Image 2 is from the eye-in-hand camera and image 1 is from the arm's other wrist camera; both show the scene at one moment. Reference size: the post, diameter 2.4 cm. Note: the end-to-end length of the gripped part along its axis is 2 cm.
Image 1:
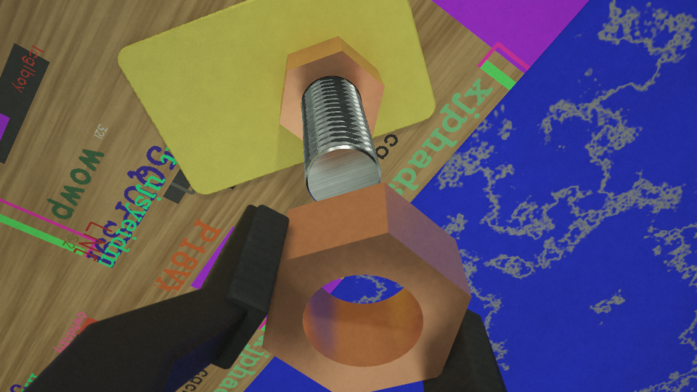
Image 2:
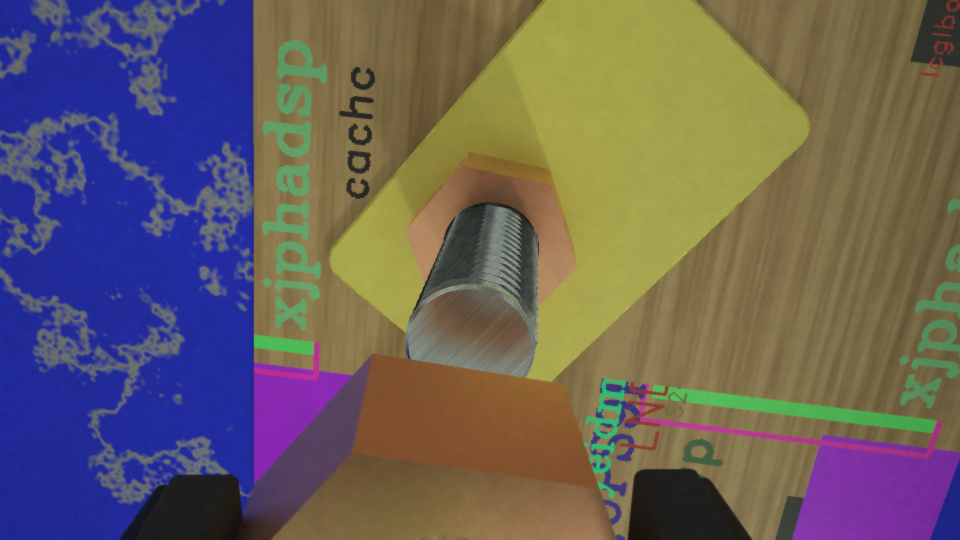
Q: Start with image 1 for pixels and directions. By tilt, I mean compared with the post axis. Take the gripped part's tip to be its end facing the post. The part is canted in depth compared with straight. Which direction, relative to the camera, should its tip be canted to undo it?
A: Toward the camera

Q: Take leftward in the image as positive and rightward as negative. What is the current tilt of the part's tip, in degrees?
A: -5.8°

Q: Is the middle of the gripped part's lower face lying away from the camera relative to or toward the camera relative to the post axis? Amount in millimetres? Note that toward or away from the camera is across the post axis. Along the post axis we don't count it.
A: 1.8 mm toward

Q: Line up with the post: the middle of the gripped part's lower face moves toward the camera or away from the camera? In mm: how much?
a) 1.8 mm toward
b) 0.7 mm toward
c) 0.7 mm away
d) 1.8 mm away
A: d
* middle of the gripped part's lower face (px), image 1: (362, 263)
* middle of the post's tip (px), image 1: (343, 180)
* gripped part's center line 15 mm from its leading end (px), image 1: (362, 305)
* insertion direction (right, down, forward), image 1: [-0.09, -0.53, 0.84]
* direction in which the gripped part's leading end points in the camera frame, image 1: [0.02, -0.48, 0.88]
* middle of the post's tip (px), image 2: (469, 347)
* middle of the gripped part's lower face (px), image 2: (439, 507)
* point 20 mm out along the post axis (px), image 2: (457, 403)
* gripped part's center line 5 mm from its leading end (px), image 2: (439, 535)
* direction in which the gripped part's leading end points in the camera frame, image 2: [-0.05, -0.32, 0.95]
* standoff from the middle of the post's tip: 41.9 mm
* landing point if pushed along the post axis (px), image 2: (469, 358)
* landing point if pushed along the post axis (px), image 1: (347, 174)
